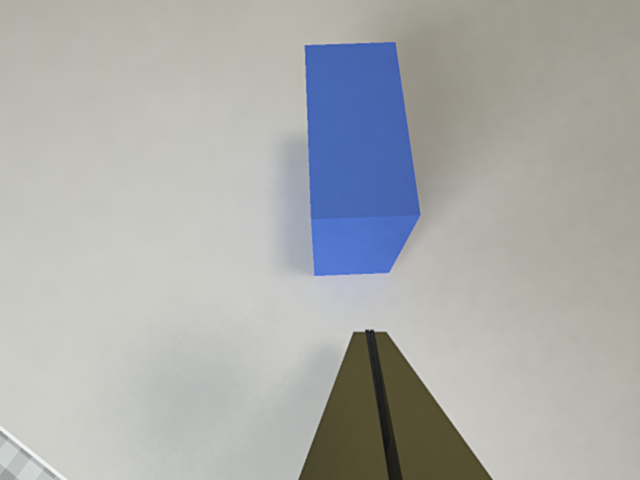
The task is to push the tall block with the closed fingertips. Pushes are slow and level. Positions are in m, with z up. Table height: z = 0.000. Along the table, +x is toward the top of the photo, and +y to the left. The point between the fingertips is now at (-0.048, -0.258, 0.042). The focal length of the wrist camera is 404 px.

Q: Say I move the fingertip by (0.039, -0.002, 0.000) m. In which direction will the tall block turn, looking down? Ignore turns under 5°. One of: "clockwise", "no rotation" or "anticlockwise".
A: no rotation
